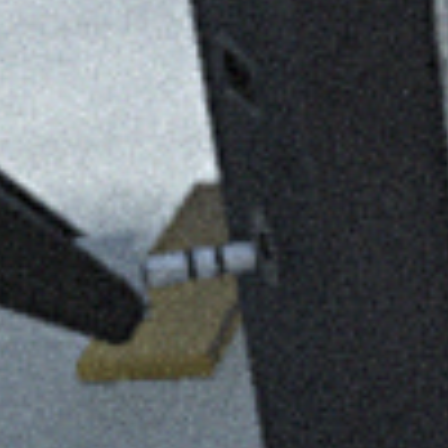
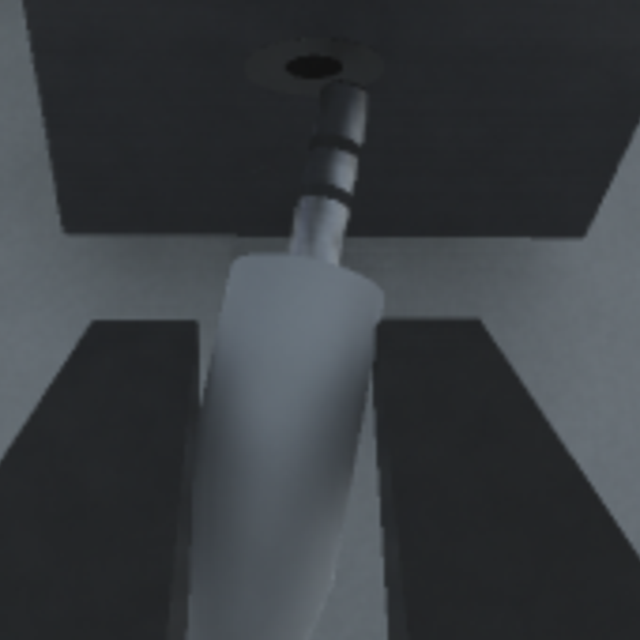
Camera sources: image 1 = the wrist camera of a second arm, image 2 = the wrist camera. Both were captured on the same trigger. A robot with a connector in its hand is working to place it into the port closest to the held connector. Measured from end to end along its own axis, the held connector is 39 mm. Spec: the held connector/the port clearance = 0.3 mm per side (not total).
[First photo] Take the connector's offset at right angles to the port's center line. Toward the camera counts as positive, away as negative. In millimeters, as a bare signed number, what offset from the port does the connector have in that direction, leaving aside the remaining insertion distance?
2.2
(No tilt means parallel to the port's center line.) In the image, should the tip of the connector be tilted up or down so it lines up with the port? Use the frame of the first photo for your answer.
up
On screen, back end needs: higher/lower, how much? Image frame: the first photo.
Lower, 3°
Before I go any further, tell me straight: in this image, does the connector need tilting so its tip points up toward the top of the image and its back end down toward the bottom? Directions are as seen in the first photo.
Yes
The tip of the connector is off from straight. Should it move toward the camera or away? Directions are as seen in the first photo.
away
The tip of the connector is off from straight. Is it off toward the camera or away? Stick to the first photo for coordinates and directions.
toward
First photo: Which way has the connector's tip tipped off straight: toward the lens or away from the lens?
Toward the lens, by 11°.
